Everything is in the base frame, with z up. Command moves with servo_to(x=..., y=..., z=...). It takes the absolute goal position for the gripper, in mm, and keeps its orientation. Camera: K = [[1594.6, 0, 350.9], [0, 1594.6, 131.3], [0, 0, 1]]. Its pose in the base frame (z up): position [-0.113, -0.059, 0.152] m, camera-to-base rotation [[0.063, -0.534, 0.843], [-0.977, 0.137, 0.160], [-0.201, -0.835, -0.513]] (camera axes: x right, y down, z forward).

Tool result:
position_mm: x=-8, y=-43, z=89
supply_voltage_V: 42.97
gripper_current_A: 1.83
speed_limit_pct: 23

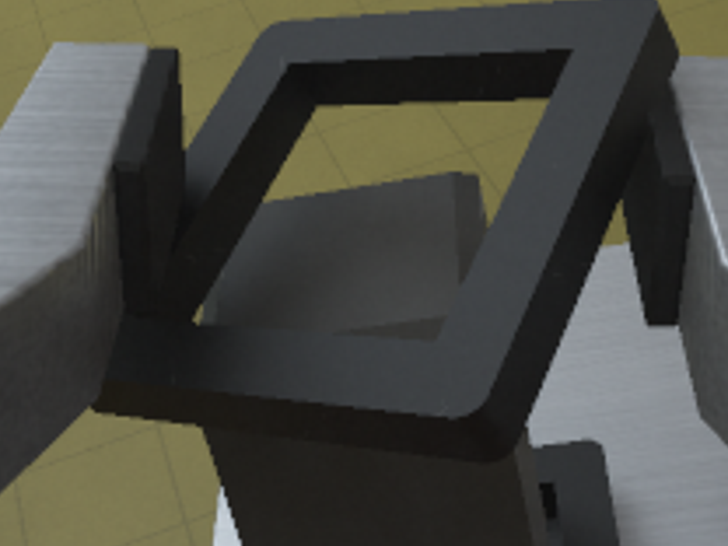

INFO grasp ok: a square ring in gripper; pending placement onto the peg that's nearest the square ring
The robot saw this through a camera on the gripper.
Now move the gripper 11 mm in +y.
servo_to(x=-8, y=-32, z=89)
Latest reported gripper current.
1.83 A
